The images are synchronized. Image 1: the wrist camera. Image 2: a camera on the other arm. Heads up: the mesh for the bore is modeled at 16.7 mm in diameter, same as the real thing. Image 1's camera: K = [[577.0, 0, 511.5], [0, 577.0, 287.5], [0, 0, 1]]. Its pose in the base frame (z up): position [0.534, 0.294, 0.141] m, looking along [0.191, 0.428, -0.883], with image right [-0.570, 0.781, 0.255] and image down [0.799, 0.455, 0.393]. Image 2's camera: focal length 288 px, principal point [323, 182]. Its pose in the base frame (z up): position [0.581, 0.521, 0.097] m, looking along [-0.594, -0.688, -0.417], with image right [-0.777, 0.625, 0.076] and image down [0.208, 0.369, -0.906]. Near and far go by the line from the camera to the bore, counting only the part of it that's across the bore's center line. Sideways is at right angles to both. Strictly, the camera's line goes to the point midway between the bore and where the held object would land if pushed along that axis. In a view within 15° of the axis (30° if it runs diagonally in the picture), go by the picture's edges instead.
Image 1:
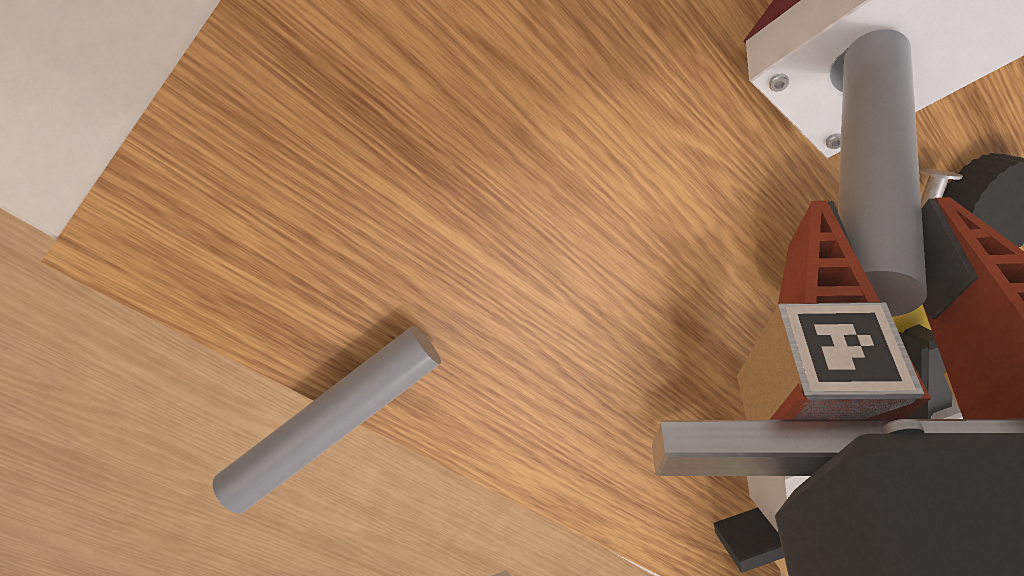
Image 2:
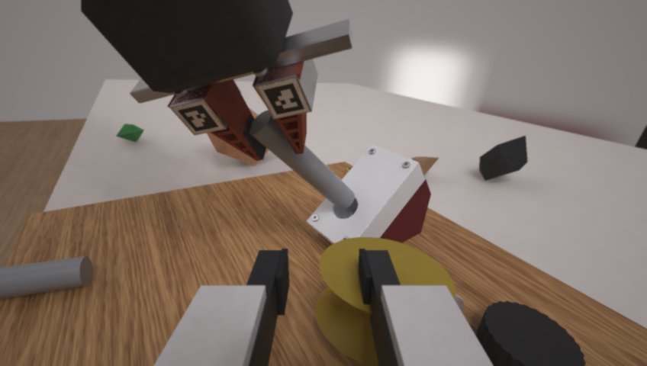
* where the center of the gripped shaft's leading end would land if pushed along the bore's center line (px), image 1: [875, 53]
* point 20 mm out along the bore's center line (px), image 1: [879, 118]

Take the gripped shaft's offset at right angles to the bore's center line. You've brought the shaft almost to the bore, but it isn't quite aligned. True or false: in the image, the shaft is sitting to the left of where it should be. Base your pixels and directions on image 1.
False
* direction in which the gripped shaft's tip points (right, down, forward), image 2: [0.58, 0.51, 0.64]
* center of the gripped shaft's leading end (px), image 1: [876, 56]
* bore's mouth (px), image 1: [865, 69]
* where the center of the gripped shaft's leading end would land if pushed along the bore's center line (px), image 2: [345, 200]

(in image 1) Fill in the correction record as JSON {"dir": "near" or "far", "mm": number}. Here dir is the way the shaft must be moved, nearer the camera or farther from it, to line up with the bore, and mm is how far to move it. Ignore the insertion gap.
{"dir": "far", "mm": 4.0}
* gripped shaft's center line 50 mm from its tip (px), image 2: [296, 155]
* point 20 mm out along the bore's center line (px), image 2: [331, 190]
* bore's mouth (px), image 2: [344, 206]

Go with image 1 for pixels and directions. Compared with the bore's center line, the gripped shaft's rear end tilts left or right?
left

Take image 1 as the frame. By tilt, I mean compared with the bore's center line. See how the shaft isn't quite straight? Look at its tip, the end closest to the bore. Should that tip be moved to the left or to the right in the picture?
Left
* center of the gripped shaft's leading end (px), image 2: [344, 199]
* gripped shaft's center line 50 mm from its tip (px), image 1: [878, 192]

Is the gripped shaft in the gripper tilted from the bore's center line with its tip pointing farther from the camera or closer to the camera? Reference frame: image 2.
closer
